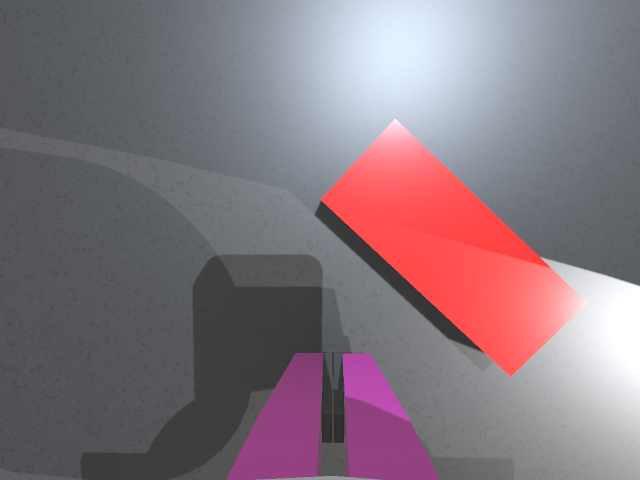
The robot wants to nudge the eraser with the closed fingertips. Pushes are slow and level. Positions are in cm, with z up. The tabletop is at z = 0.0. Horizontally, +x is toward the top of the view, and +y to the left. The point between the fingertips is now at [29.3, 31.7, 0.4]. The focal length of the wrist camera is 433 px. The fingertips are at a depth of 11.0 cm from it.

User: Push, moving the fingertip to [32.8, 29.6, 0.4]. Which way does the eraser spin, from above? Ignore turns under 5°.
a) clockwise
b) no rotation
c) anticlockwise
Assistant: a

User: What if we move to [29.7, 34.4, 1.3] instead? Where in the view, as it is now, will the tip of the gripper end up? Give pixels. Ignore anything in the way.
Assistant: [217, 363]

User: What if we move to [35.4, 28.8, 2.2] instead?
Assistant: [486, 100]
